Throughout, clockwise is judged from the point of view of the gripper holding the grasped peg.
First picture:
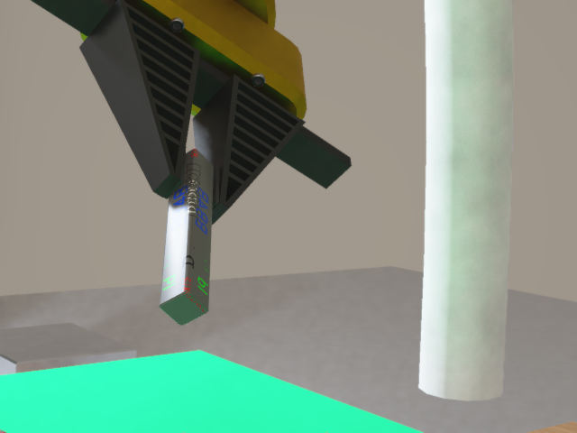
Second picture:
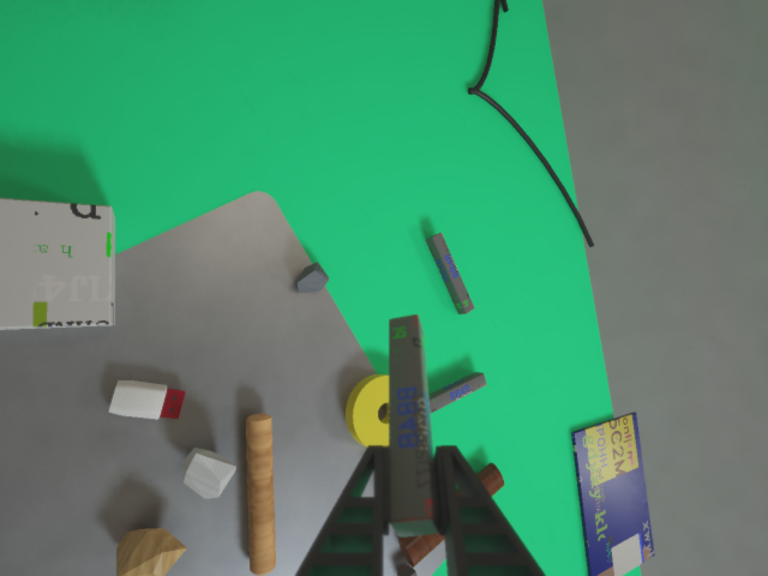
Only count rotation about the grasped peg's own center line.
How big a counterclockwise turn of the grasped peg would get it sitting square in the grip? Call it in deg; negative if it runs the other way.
-15
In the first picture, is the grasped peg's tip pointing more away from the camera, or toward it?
Toward
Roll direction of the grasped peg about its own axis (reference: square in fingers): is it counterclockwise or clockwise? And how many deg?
Counterclockwise, 15 degrees
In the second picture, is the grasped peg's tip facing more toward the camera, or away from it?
Away
